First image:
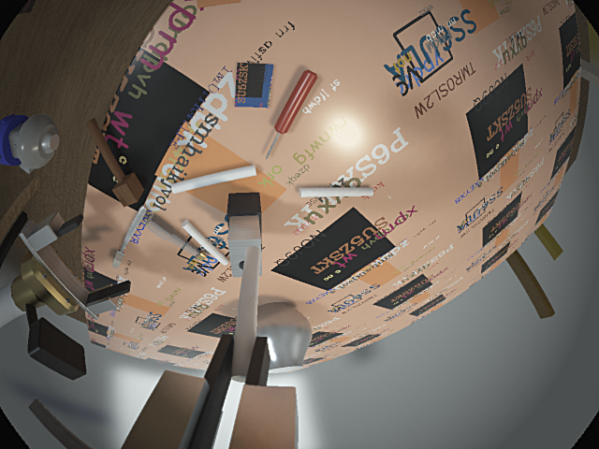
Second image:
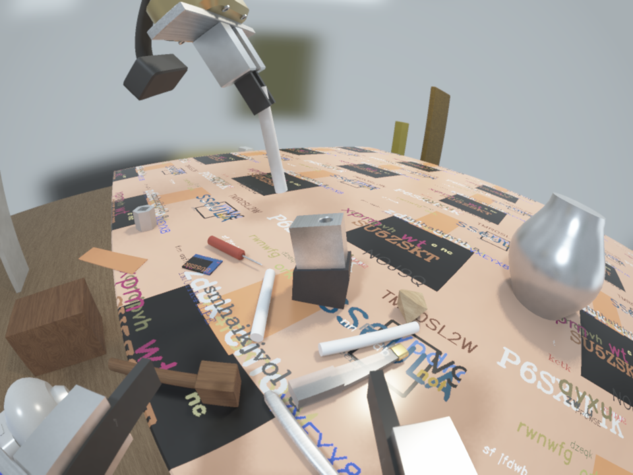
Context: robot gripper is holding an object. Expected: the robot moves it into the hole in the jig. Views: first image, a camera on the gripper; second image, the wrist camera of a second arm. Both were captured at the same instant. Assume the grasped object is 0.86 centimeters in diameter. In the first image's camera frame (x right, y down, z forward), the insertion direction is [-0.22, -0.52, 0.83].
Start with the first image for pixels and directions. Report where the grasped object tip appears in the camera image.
[253, 251]
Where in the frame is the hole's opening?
[245, 266]
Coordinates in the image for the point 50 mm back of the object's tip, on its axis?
[246, 327]
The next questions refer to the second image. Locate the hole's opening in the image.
[326, 219]
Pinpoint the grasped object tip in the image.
[281, 190]
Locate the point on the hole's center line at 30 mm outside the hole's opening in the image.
[320, 176]
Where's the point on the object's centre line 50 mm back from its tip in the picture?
[266, 121]
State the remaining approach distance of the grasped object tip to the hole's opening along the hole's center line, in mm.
21.5 mm
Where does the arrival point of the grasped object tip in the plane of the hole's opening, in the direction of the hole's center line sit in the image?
[286, 219]
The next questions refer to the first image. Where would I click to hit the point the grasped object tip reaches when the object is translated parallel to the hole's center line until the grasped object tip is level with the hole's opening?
[252, 231]
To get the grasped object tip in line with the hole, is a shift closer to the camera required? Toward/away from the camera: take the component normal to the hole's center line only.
no
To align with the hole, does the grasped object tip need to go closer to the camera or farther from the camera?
farther
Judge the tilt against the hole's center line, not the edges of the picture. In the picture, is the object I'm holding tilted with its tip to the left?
No
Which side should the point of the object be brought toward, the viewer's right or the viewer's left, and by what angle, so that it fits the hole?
The viewer's left, 7.0°
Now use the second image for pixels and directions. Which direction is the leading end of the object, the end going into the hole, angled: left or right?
right
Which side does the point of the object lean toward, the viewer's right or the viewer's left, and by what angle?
The viewer's right, 1.7°
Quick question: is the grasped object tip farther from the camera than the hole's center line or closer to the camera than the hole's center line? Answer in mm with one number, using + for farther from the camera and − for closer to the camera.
14.1
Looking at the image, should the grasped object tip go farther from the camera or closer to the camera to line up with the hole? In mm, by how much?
closer, 14.1 mm
